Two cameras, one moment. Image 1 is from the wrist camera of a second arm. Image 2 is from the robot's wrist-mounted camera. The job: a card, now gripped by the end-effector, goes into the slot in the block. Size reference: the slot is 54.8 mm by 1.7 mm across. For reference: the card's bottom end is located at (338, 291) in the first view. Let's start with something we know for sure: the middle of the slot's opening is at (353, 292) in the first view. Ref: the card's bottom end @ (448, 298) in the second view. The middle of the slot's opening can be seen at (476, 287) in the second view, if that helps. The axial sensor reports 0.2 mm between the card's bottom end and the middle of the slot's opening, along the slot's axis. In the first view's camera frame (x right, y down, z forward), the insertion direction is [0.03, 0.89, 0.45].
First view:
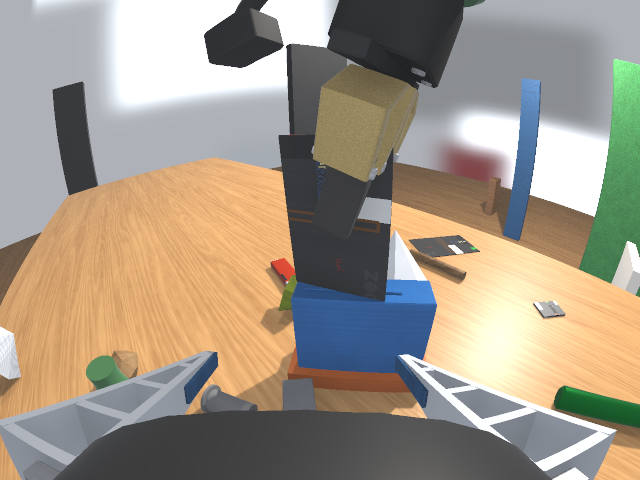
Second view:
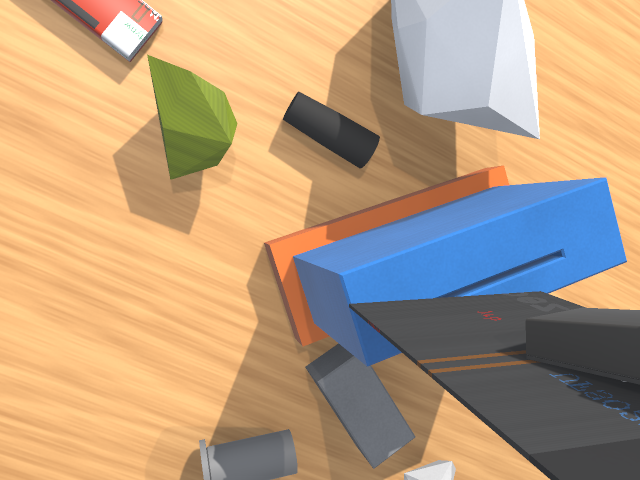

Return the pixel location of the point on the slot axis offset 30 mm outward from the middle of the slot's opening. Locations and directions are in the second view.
(548, 305)
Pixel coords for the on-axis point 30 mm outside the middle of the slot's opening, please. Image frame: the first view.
(354, 244)
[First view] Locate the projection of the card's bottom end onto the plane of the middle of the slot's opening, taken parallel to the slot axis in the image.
(338, 291)
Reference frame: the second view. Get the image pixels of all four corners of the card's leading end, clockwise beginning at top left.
(354, 303), (535, 291), (535, 294), (354, 306)
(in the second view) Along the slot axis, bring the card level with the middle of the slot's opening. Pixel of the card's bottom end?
(448, 298)
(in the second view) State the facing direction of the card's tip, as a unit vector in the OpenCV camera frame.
[-0.24, -0.14, 0.96]
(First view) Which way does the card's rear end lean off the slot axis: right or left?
left
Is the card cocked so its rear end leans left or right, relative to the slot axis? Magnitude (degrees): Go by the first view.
left, 2°
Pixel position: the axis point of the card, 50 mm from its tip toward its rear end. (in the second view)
(581, 366)
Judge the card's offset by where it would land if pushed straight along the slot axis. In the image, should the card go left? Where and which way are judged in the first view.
No
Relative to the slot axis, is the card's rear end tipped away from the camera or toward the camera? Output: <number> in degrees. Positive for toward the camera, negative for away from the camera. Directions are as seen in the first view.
5
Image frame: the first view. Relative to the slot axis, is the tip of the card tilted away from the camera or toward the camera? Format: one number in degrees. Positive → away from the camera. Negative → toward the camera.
5
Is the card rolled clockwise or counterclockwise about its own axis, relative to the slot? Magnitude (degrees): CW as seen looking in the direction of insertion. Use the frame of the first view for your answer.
clockwise, 16°
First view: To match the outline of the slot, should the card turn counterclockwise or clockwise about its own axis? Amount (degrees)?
counterclockwise, 16°
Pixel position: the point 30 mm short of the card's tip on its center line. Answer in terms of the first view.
(336, 245)
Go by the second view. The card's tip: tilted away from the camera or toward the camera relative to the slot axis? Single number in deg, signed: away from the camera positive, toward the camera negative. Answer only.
-2
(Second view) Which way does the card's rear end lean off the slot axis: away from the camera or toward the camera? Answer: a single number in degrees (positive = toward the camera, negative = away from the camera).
-2
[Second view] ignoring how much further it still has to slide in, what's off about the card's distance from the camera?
it's too close
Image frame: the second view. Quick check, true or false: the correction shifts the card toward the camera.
False
